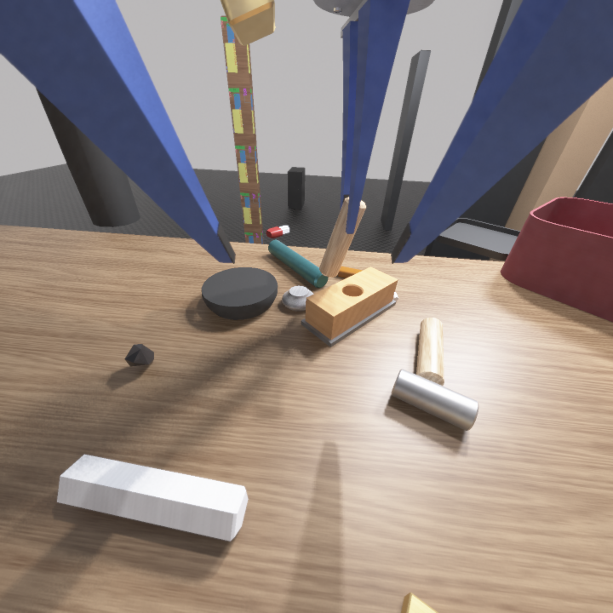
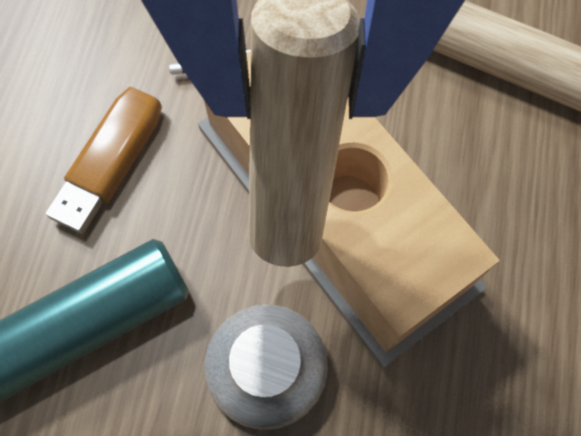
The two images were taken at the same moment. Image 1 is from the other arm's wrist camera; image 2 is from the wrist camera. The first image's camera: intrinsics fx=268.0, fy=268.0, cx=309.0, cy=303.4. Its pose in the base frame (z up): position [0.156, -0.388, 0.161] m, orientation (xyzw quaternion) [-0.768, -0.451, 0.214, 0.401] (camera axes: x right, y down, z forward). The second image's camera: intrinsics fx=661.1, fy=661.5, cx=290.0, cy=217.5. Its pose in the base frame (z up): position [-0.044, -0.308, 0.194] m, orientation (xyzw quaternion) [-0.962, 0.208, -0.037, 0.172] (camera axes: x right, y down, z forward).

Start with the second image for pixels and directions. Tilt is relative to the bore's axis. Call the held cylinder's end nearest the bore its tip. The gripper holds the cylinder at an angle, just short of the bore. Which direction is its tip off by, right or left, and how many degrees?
Left, 2 degrees
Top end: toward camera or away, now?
away
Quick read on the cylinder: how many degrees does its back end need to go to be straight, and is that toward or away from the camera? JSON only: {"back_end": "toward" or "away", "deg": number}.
{"back_end": "toward", "deg": 15}
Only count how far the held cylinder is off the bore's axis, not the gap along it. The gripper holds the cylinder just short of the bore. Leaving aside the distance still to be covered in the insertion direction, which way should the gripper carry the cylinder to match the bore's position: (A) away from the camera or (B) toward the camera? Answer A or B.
A
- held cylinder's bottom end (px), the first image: (327, 272)
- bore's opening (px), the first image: (352, 290)
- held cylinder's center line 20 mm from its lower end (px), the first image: (335, 254)
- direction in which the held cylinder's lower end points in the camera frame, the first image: [-0.29, 0.75, 0.59]
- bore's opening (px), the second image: (353, 177)
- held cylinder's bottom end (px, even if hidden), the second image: (285, 239)
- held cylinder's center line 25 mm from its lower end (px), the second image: (291, 176)
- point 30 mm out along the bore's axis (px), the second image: (365, 123)
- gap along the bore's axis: 7.8 mm
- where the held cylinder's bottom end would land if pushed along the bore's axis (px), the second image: (285, 248)
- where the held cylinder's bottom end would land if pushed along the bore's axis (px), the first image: (327, 280)
